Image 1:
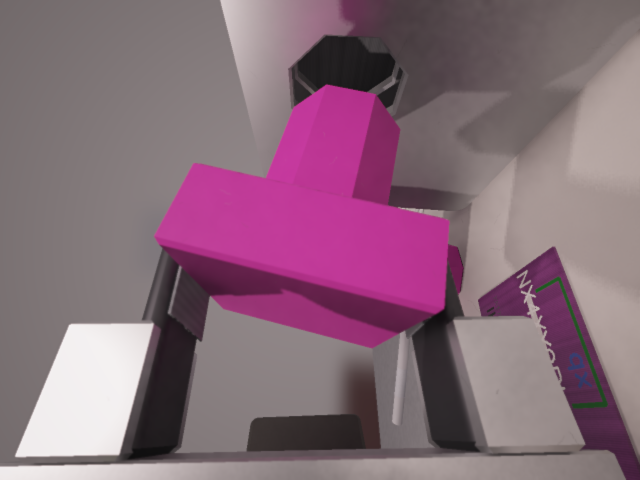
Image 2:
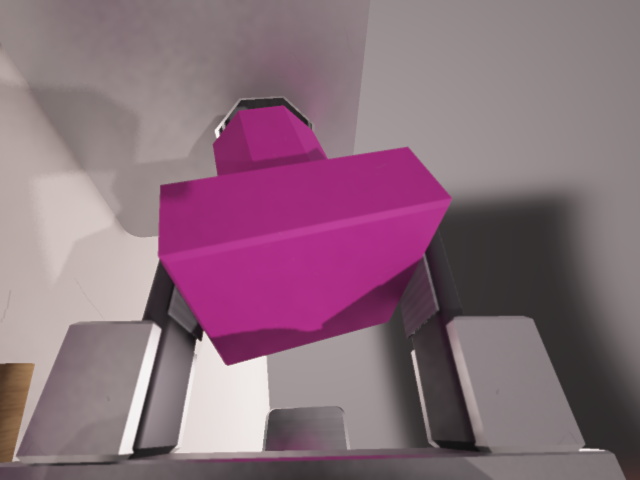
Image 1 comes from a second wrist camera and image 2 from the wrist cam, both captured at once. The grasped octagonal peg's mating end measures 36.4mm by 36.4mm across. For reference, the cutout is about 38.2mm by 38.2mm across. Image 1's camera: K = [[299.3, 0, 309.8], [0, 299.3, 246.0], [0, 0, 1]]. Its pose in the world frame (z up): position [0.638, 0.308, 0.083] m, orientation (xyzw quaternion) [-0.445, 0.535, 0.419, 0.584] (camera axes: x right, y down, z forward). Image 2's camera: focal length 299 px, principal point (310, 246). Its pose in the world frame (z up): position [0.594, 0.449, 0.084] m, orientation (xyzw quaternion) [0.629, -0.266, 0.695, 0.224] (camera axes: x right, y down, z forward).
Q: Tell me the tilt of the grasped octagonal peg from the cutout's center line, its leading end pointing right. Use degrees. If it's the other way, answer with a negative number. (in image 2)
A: -10
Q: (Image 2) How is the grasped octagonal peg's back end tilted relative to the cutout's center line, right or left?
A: Right
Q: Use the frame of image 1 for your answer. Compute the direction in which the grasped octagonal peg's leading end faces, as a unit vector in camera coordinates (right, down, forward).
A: [0.25, -0.87, 0.42]
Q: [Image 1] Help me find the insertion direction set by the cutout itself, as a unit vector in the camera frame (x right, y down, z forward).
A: [0.08, -0.92, 0.37]
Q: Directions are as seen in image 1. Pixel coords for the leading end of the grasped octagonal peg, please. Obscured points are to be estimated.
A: (344, 132)
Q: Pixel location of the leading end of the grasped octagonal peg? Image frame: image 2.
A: (265, 153)
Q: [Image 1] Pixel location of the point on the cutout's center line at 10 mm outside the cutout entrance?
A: (344, 114)
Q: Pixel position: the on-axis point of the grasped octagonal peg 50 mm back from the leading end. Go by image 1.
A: (309, 257)
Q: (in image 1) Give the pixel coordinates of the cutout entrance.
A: (345, 93)
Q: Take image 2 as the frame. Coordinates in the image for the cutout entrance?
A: (267, 146)
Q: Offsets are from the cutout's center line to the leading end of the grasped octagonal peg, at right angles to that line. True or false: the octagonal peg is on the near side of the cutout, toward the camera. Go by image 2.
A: True
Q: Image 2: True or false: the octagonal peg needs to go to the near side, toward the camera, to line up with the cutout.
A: False
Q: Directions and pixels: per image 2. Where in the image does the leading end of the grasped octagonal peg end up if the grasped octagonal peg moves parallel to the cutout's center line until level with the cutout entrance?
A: (265, 135)
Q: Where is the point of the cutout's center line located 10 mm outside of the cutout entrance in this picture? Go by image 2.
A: (268, 159)
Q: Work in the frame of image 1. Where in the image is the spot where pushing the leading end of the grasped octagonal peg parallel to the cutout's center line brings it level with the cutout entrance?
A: (345, 104)
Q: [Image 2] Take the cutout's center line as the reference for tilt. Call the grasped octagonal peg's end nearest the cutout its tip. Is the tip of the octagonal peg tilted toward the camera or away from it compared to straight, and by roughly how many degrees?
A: Toward the camera, 3°
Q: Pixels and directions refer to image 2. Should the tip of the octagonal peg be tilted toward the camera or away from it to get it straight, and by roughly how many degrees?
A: Away from the camera, 3°
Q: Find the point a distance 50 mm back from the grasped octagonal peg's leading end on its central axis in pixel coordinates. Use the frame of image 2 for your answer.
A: (299, 254)
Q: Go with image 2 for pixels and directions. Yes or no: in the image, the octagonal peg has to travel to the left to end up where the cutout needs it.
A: No
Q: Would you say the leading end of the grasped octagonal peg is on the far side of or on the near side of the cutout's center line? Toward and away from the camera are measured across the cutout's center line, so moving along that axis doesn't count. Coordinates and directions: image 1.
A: Far side
